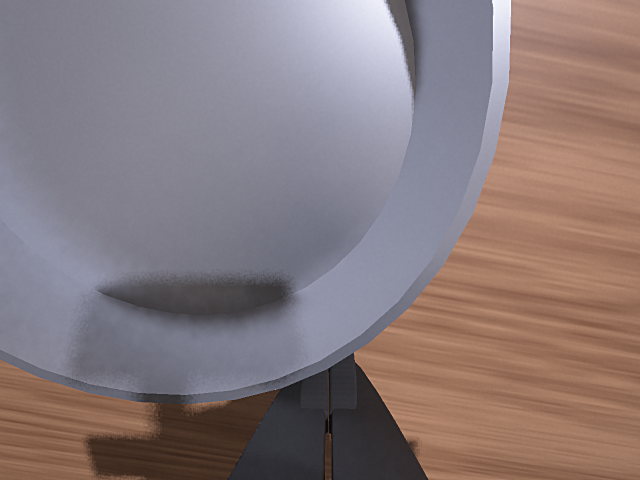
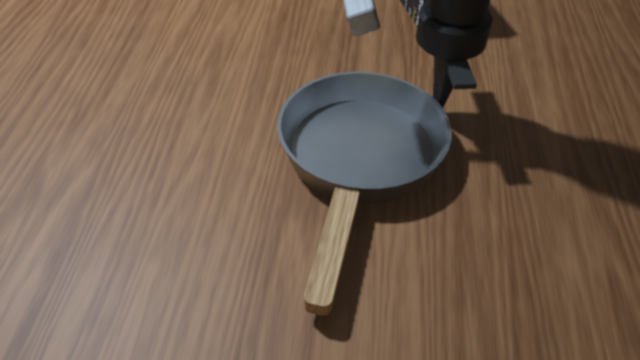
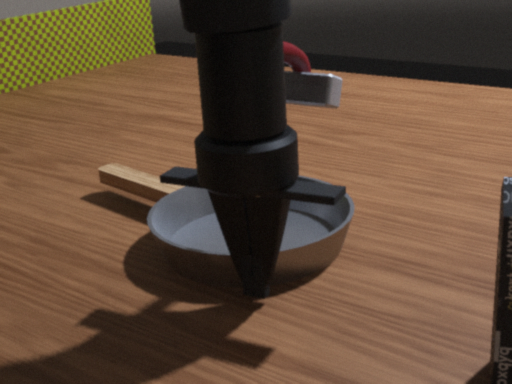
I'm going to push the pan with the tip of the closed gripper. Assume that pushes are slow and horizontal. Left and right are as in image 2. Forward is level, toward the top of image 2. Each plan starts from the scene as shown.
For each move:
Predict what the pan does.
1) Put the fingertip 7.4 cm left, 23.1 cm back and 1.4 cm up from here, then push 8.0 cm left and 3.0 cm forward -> It slides, and turns clockwise by about 20° (seen from above).
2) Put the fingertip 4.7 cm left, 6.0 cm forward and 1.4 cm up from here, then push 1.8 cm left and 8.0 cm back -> It slides along with almost no turn.
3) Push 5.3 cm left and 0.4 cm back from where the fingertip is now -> It slides, and turns counterclockwise by about 15° (seen from above).
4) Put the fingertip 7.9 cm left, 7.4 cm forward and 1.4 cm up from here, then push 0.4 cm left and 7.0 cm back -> It slides along with almost no turn.
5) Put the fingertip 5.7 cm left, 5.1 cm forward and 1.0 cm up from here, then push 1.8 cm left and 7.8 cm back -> It slides along with almost no turn.
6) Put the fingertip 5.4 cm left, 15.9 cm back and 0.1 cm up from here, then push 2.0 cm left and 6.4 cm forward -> It slides along with almost no turn.
